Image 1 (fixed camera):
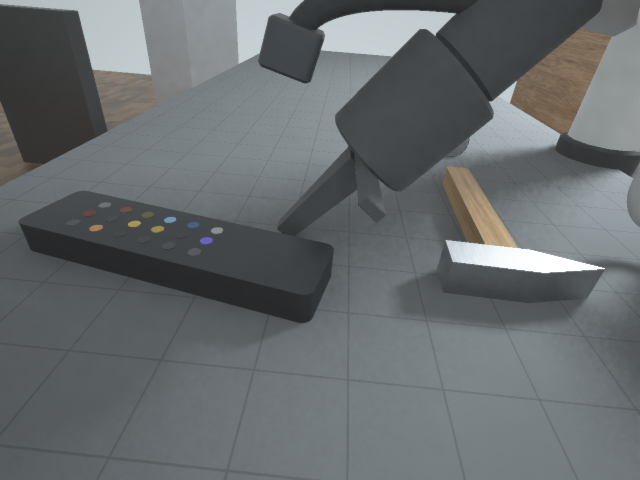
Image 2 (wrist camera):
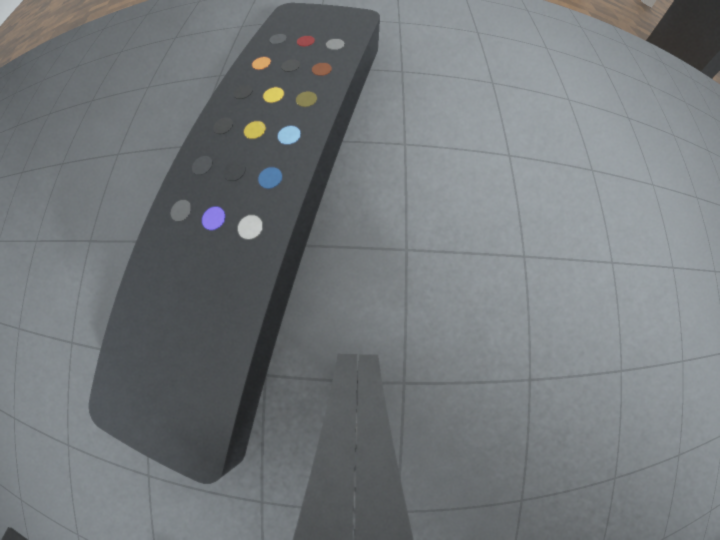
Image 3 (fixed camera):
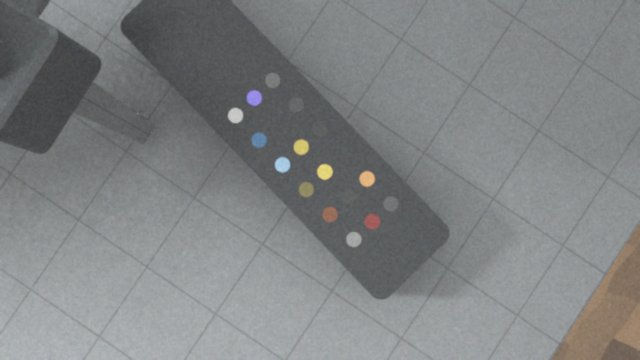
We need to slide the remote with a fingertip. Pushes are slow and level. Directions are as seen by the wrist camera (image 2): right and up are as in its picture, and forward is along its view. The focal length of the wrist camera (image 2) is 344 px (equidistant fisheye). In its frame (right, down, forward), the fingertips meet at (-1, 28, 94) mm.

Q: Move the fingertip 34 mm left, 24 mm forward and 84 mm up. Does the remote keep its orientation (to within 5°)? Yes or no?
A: No

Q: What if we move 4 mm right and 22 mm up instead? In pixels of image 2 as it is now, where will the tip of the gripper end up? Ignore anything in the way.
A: (370, 292)

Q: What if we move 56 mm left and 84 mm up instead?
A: (188, 100)
